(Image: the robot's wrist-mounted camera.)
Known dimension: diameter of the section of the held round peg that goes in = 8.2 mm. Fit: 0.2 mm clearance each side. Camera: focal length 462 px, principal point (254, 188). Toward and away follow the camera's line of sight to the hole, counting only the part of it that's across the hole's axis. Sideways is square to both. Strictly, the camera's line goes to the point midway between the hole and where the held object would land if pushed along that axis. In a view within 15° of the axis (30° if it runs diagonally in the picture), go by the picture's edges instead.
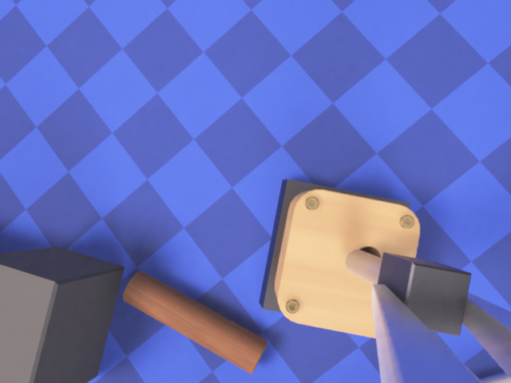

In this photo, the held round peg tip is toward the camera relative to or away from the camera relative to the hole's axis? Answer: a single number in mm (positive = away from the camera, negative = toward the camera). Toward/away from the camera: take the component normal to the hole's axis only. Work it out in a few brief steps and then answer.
Tip at (357, 261), hole at (369, 259)
Gap along the axis ≈ 3.4 mm
Pushed straight in, it lands at (354, 260)
Its miss has a component of 11.8 px toward the camera
Scale that way ≈ 2.92 px/mm
Offset = 11.8 / 2.92 = 4.0 mm
Answer: -4.0
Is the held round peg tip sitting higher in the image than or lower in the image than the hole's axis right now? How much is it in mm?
lower, 2.7 mm
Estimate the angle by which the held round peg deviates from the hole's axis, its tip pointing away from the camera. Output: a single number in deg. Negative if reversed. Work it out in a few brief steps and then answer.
If it were straight, the held round peg would be seen about 15° from end-on
It's seen about 22° from end-on
Its tail end leans 22 - 15 = 7° away from the camera, so its tip points toward the camera
Answer: -7
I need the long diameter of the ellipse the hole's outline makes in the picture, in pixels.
25 px
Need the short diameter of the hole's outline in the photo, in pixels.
25 px
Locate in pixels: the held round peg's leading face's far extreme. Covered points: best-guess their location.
(367, 267)
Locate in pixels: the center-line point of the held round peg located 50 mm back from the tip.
(433, 298)
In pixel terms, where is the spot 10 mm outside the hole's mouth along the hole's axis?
(377, 263)
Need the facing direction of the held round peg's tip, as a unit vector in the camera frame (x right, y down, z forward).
[-0.13, -0.01, 0.99]
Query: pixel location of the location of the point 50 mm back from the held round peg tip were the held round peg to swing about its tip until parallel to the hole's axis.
(408, 291)
